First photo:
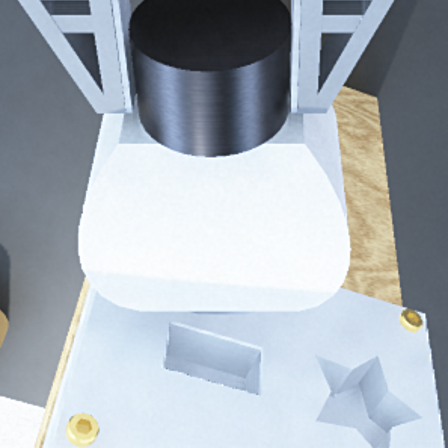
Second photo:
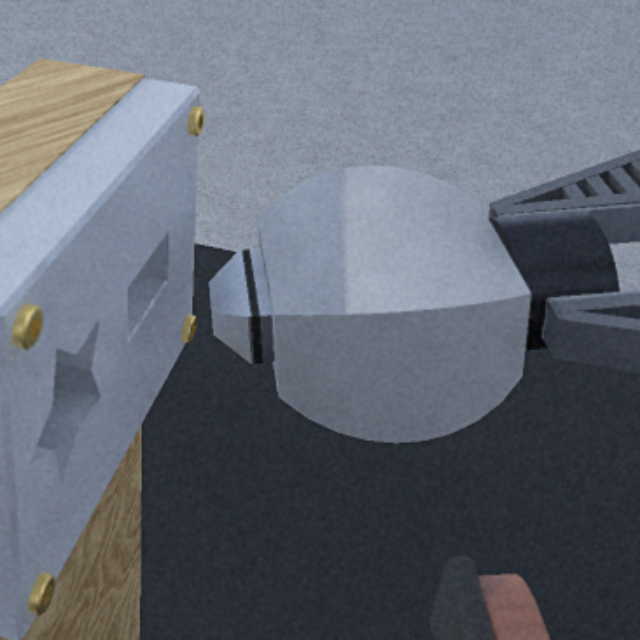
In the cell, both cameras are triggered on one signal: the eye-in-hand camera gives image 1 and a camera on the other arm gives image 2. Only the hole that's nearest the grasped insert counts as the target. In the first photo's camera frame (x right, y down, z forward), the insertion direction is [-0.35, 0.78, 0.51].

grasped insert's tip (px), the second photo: (211, 307)

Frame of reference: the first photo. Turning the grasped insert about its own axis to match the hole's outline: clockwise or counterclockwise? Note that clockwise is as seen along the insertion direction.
clockwise

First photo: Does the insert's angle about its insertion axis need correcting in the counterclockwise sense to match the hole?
No.
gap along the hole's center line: 12.1 mm

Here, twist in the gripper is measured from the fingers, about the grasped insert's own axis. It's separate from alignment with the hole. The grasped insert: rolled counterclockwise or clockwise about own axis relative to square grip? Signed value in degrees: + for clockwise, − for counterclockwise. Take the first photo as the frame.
0
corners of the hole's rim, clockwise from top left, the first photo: (172, 322), (262, 349), (259, 393), (164, 366)

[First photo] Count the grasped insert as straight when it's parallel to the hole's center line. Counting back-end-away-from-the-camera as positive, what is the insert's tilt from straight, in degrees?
-12 degrees

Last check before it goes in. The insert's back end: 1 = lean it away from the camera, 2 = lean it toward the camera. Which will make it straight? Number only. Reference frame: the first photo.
1
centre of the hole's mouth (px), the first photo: (214, 357)

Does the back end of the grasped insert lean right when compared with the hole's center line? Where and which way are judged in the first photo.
no

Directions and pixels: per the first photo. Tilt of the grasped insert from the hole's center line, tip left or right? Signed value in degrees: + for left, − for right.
-17
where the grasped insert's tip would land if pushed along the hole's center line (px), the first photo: (205, 338)
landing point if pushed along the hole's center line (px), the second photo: (154, 294)
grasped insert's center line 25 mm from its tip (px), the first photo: (219, 226)
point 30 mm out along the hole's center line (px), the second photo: (298, 317)
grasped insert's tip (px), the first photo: (222, 303)
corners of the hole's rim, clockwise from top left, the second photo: (168, 232), (167, 280), (128, 341), (128, 289)

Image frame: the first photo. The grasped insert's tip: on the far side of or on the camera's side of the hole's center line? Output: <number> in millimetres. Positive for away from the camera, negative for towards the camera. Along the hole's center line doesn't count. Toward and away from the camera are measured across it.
+3.3
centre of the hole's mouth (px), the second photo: (149, 284)
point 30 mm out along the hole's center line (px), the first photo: (263, 267)

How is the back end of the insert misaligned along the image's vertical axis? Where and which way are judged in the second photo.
Tilted up
